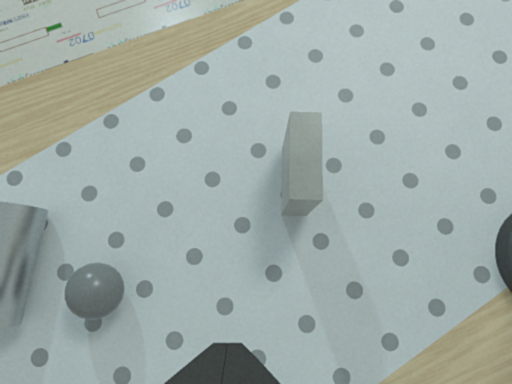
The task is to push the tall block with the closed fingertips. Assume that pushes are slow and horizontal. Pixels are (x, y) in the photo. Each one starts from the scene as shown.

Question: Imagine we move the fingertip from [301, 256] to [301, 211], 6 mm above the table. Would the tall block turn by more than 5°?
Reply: No

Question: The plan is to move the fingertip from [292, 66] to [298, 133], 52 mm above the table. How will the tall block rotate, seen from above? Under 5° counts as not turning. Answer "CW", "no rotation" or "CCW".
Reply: no rotation

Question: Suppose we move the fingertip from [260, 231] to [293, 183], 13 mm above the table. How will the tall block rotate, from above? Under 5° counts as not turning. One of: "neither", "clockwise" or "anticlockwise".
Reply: anticlockwise
